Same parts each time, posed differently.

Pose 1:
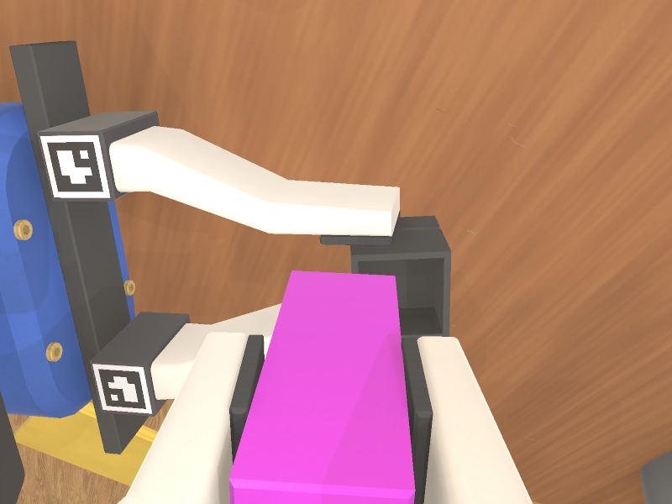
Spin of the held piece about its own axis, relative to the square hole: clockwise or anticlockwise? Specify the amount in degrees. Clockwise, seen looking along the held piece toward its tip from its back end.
clockwise, 4.7°
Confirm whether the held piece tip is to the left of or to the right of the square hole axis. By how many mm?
left, 13 mm
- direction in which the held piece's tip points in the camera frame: [0.05, -0.37, 0.93]
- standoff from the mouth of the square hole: 26 mm

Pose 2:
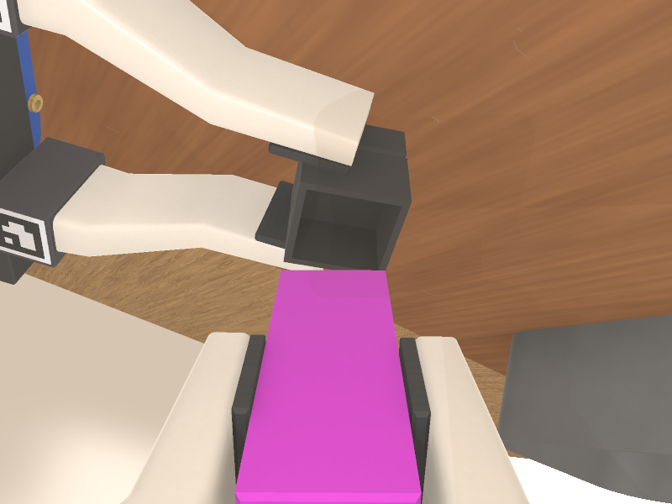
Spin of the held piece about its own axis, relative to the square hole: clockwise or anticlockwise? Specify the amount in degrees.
anticlockwise, 11.9°
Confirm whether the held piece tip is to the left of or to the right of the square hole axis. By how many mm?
left, 2 mm
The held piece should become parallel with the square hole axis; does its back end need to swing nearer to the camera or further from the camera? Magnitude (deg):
further, 20.4°
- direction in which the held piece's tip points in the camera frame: [0.01, -0.40, 0.92]
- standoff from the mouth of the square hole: 21 mm

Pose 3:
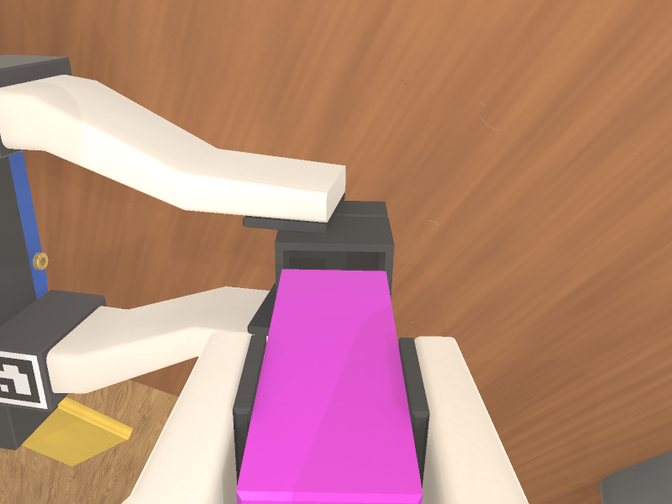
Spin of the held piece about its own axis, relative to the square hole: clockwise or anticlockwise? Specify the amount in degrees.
0.0°
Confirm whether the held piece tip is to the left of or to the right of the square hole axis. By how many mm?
0 mm
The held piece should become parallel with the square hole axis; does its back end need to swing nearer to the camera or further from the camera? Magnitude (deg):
0.0°
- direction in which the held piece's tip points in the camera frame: [0.01, -0.40, 0.92]
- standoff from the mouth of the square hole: 7 mm
